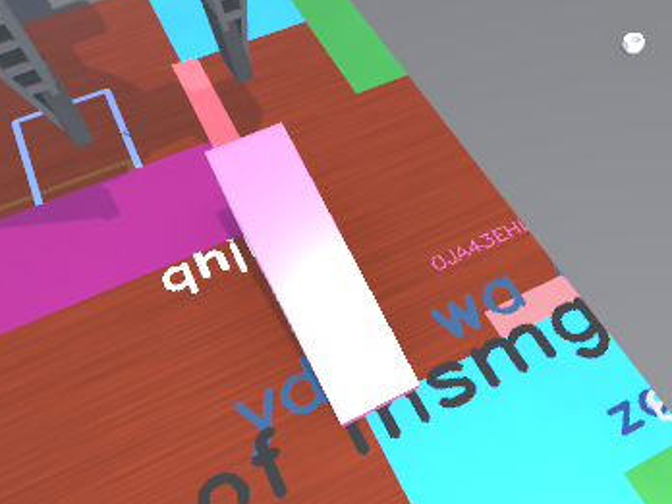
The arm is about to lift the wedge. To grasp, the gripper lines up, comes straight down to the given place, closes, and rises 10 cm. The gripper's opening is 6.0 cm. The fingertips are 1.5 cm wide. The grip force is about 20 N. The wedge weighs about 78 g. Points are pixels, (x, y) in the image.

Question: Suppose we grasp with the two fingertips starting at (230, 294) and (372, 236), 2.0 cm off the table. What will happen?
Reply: It's held firmly, and lifts cleanly.
